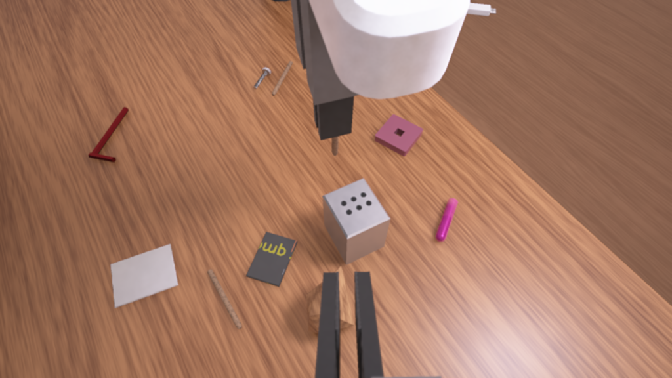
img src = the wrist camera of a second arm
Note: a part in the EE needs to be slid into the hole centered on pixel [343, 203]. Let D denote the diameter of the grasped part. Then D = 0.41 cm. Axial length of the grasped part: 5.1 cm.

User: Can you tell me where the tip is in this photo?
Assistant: (334, 154)
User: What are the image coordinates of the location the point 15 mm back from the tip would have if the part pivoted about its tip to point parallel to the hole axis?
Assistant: (334, 139)
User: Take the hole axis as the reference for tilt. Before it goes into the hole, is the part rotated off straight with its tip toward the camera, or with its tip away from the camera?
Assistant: It's rotated with its tip away from the camera.
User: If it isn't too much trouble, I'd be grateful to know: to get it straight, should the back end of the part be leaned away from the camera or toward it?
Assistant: Away
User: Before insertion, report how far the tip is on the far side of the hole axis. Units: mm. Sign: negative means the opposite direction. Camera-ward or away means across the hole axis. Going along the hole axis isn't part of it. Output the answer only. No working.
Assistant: 20.0
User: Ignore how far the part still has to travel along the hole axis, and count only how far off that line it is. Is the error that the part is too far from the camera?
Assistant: Yes
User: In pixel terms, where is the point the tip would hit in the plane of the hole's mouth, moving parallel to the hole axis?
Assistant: (335, 179)
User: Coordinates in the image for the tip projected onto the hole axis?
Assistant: (344, 179)
